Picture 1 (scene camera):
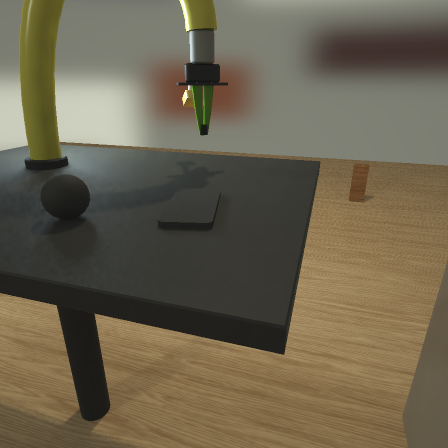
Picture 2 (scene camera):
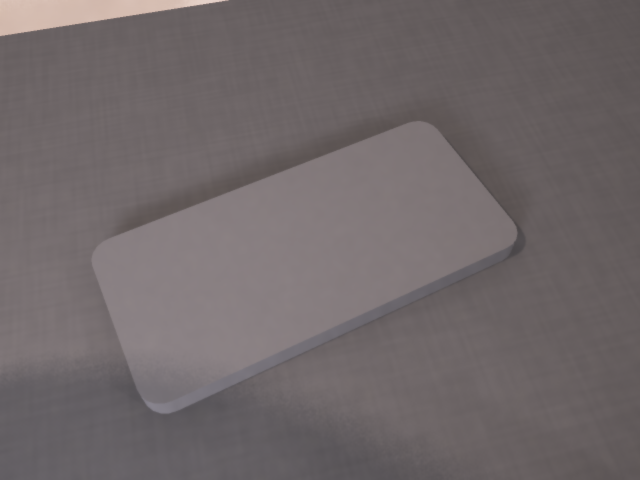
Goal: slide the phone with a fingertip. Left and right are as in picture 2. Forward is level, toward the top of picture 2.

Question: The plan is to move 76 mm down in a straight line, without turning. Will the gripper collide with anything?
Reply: Yes.
